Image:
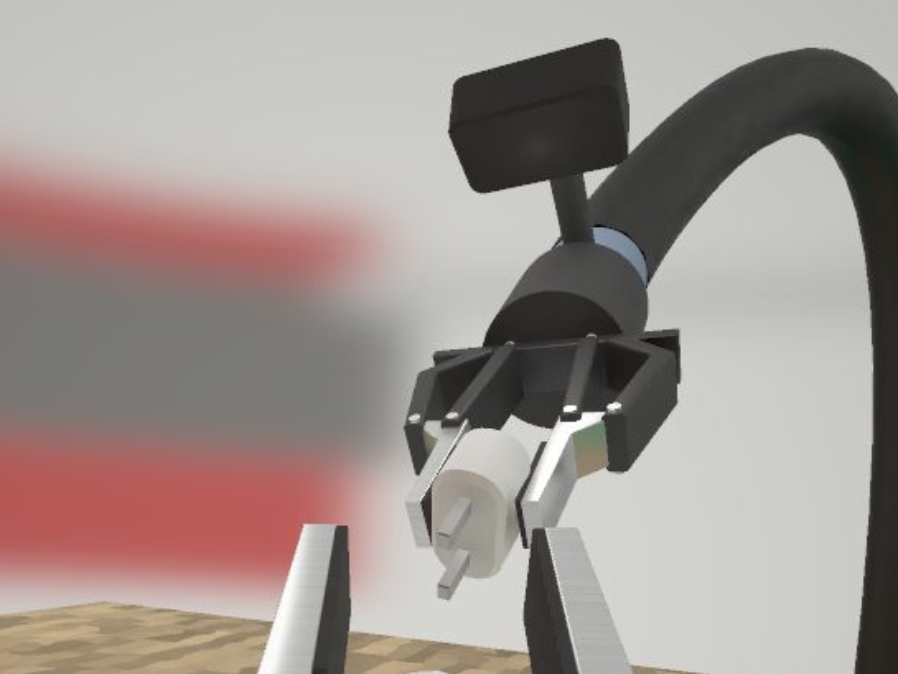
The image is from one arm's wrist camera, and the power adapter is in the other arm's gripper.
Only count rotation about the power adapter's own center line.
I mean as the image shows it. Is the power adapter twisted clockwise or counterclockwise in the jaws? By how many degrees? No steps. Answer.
clockwise, 14°
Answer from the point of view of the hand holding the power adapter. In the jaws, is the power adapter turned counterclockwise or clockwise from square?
counterclockwise
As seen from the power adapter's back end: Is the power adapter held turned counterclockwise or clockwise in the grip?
counterclockwise
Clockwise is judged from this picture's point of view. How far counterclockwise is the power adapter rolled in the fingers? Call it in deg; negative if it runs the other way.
-14
